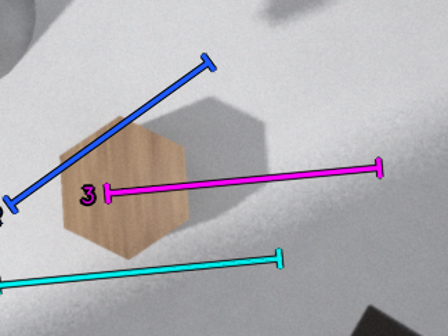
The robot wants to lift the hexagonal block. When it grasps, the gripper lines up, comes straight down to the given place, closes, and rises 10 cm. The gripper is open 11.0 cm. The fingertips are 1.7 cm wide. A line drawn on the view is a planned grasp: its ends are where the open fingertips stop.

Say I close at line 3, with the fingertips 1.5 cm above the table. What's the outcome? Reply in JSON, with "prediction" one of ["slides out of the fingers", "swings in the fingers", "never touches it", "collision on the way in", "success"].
{"prediction": "collision on the way in"}
